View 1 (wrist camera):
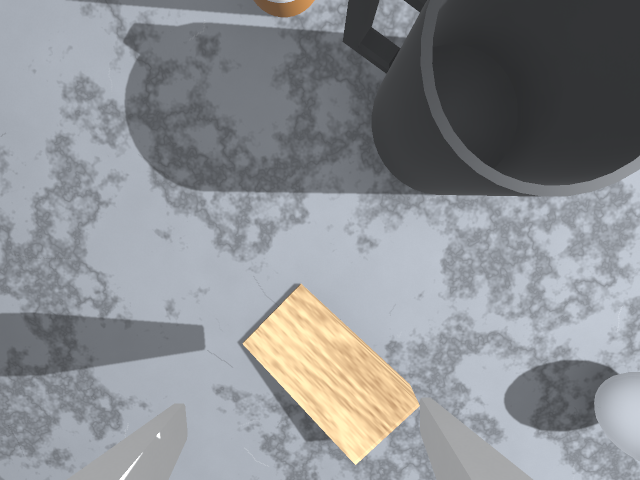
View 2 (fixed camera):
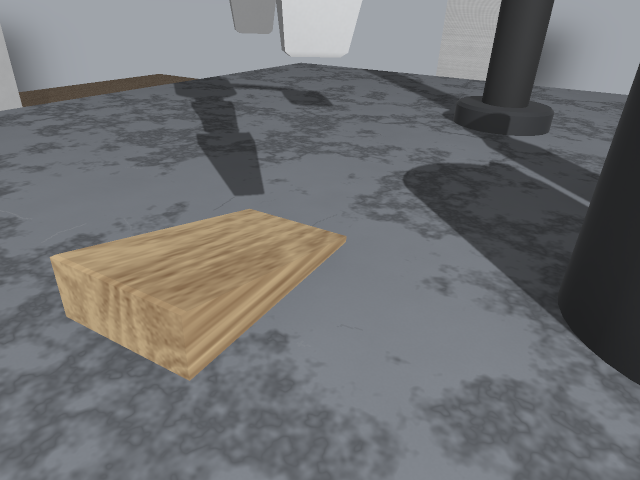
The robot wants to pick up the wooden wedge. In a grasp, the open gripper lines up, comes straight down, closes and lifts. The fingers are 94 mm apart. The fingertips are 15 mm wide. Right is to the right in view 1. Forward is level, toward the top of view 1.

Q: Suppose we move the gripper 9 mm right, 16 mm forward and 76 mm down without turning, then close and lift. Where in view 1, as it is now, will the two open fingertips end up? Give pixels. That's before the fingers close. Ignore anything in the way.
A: (247, 313) and (399, 309)

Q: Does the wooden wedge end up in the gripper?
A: No.

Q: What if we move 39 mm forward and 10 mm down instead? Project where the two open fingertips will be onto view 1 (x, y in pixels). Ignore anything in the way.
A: (190, 318) and (416, 312)

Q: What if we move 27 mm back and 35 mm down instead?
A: (216, 422) and (398, 418)
